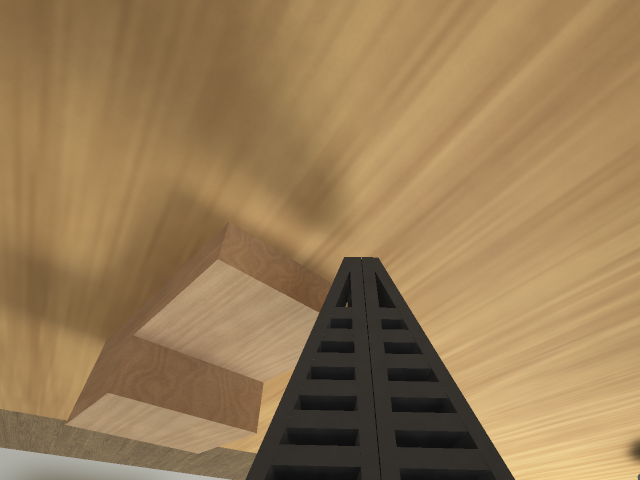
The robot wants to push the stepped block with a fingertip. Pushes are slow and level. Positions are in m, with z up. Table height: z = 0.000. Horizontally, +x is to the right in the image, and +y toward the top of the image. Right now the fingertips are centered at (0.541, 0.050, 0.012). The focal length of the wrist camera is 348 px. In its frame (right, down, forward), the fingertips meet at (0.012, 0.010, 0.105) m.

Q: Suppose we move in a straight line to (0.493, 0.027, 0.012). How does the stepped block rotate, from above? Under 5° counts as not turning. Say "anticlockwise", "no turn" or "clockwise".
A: anticlockwise

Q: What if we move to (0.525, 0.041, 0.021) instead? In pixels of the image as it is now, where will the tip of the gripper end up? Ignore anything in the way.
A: (307, 313)

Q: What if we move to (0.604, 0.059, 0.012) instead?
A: (586, 256)
